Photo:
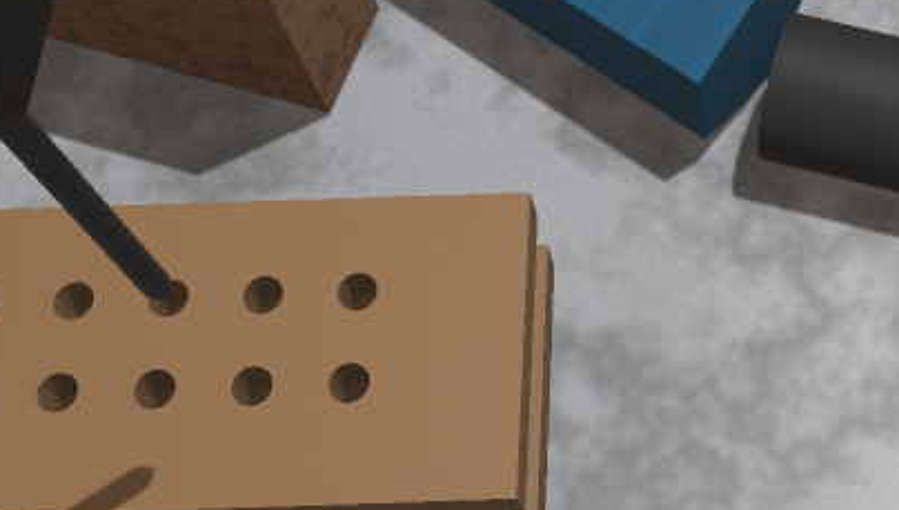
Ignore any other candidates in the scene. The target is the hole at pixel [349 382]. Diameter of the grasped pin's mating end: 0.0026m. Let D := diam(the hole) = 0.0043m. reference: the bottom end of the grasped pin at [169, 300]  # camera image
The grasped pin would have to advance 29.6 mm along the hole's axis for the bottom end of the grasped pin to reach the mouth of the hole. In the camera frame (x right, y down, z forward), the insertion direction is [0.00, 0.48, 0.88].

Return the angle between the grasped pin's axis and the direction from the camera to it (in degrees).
28
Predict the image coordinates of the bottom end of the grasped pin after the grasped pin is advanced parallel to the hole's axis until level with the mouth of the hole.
[260, 401]
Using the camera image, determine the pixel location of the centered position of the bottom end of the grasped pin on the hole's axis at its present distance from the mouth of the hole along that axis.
[273, 278]
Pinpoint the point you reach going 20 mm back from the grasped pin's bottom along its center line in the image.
[89, 209]
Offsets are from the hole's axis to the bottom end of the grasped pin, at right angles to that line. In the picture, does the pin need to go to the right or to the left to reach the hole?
It needs to go to the right.
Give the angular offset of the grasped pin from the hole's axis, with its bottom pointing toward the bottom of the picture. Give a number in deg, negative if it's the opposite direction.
0
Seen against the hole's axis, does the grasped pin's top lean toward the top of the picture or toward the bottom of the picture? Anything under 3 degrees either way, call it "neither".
neither
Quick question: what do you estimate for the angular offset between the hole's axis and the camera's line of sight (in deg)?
23
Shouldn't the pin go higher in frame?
Yes
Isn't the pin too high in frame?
No
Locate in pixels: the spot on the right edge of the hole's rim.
[369, 382]
